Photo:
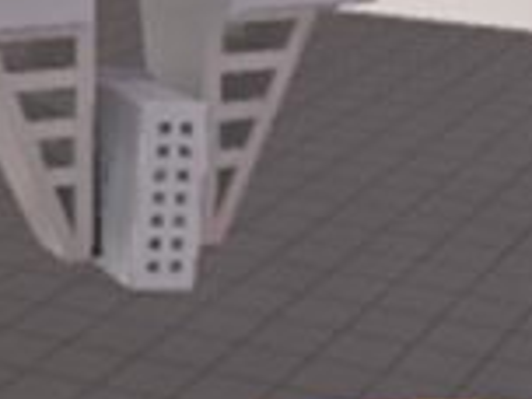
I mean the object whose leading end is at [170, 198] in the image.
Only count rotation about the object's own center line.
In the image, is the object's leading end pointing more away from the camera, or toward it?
toward

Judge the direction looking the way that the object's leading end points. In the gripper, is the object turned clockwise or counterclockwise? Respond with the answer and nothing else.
counterclockwise

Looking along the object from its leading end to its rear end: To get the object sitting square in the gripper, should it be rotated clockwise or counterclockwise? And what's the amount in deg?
7° counterclockwise
